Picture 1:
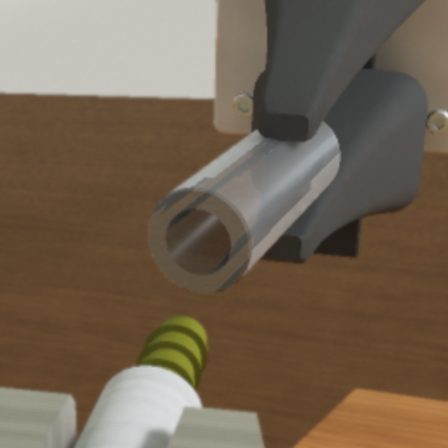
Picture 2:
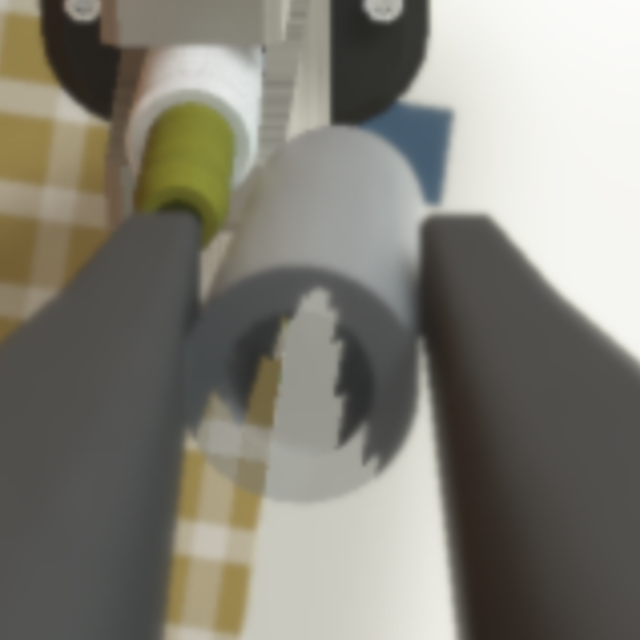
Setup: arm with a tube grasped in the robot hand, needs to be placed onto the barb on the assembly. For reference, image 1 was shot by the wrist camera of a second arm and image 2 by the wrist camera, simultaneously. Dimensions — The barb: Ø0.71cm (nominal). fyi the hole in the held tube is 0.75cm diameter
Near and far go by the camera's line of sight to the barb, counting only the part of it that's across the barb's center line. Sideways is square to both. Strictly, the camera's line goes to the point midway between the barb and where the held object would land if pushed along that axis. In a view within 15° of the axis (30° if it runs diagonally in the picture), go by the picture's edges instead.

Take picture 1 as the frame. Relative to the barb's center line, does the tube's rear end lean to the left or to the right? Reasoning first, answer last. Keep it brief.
Leading end at (198, 242)
30 mm back along its center line: (276, 173)
If it were straight, that would be at (238, 155)
The difference has a component of 41.3 px to the right
At about 7.71 px/mm, that's 41.3 / 7.71 = 5.4 mm
Its rear end leans asin(5.4 / 30) = 10° that way, so its leading end points to the left
So: Right
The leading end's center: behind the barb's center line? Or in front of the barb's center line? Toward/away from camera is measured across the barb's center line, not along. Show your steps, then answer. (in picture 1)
Picture 1: leading end at (198, 242), barb at (182, 338)
Picture 2: leading end at (336, 210), barb at (177, 222)
Let g be the gap along the axis, d the offset away from picture 1's camera, and s the offset to the right in picture 1
s ≈ -2.7 mm
In picture 1 it looks 10.2 mm out along the axis: 0.48 g - 0.87 d - 0.02 s = 10.2
In picture 2 it looks -2.6 mm out along the axis: 0.38 g + 0.47 d - 0.8 s = -2.6
Solving: g = 1.1 mm, d = -11.0 mm
So: In front
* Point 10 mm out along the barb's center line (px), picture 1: (198, 300)
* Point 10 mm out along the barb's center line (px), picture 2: (168, 281)
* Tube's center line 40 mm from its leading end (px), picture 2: (300, 380)
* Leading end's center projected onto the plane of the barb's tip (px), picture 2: (336, 204)
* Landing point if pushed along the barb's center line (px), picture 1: (196, 246)
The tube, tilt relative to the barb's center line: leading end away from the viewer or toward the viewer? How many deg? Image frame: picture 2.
Away, 9°
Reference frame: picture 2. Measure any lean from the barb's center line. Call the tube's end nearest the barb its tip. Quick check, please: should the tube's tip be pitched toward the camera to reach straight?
Yes
